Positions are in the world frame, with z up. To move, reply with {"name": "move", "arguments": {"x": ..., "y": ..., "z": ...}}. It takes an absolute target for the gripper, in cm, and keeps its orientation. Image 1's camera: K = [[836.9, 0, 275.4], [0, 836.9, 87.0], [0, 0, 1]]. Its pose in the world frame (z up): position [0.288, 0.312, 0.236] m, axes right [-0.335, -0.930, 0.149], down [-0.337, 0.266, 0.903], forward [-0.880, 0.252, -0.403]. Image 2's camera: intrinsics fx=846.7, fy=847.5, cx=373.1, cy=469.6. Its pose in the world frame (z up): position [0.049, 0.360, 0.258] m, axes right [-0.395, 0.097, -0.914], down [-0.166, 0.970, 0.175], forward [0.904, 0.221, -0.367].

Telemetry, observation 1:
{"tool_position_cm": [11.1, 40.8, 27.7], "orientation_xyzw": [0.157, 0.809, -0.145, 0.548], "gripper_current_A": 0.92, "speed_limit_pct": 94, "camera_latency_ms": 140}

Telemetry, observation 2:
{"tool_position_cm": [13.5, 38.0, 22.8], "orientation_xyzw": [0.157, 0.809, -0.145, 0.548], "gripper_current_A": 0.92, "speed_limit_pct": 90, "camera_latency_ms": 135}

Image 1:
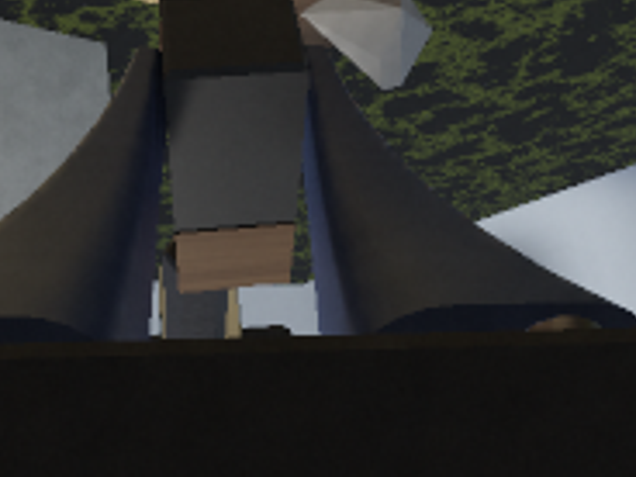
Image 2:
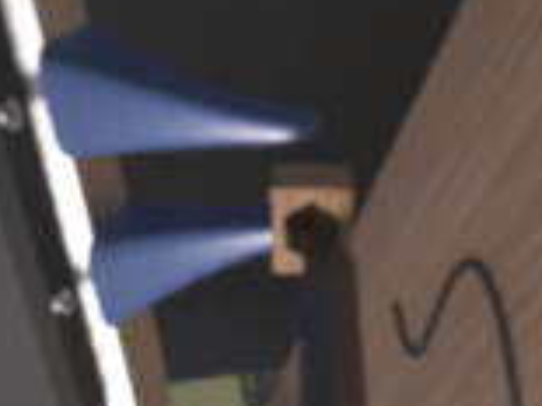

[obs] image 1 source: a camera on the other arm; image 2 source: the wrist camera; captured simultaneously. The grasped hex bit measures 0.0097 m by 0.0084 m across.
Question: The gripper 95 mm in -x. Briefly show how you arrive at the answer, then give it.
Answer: Now at [13.5, 38.0, 22.8]
Move by [-9.5, 0.0, 0.0]
x: 13.5 - 9.5 = 4.0
y: 38.0 + 0.0 = 38.0
z: 22.8 + 0.0 = 22.8
Final answer: {"name": "move", "arguments": {"x": 4.0, "y": 38.0, "z": 22.8}}
